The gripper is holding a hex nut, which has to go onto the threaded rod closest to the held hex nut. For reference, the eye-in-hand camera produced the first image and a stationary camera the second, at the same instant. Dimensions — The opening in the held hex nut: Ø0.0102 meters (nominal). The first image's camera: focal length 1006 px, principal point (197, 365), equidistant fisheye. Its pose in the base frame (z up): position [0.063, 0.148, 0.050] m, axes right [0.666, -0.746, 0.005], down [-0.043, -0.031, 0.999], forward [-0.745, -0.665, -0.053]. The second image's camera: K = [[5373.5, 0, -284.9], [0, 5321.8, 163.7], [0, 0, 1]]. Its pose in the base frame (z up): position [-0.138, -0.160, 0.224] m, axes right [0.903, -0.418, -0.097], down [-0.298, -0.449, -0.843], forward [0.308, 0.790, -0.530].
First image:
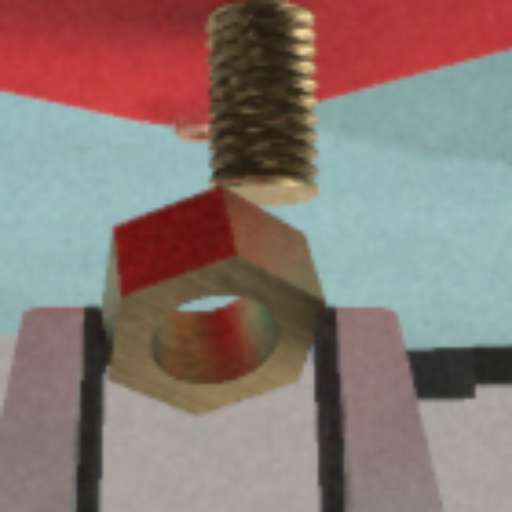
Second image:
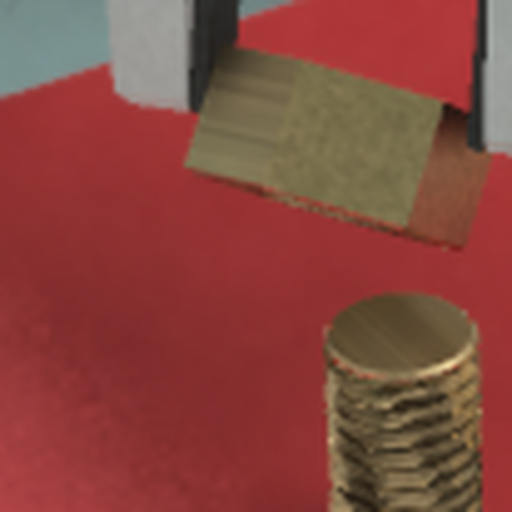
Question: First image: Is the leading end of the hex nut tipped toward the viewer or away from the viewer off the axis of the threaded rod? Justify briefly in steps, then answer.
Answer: If it were straight, the hex nut would be seen about 81° from end-on
It's seen about 44° from end-on
Its rear end leans 81 - 44 = 37° toward the viewer, so its leading end points away from the viewer
Answer: Away

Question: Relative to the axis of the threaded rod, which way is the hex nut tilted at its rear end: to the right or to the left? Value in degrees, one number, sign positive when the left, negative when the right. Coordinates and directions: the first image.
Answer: -9

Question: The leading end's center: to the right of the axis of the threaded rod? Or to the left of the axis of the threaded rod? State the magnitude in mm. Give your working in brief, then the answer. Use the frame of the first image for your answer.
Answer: Leading end at (200, 268), threaded rod at (264, 196)
Gap along the axis ≈ 6.8 mm
Pushed straight on, it lands at (200, 190)
Its miss has a component of 63.9 px to the left
Scale that way ≈ 11.57 px/mm
Offset = 63.9 / 11.57 = 5.5 mm
Answer: Left, 5.5 mm

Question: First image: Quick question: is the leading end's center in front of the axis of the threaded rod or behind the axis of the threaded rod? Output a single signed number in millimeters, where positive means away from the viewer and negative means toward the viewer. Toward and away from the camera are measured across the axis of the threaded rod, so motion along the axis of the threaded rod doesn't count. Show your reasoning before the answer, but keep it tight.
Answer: The first image: leading end at (200, 268), threaded rod at (264, 196)
The second image: leading end at (323, 211), threaded rod at (400, 332)
Let g be the gap along the axis, d the offset away from the first image's camera, and s the offset to the right in the first image
s ≈ -5.5 mm
In the first image it looks 6.1 mm out along the axis: 0.98 g + 0.22 d + 0.01 s = 6.1
In the second image it looks 7.9 mm out along the axis: 0.83 g - 0.54 d - 0.16 s = 7.9
Solving: g = 6.8 mm, d = -2.5 mm
Answer: -2.5
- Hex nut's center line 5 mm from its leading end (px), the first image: (209, 310)
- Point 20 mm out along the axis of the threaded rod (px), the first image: (266, 425)
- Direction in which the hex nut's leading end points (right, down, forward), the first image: [-0.13, -0.74, 0.66]
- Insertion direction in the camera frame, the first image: [-0.01, -1.00, 0.05]
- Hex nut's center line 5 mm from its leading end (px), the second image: (345, 136)
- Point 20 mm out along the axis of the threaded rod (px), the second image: (391, 65)
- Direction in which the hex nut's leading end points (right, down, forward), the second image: [-0.29, 0.96, 0.00]
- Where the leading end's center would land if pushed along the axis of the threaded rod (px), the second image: (327, 299)
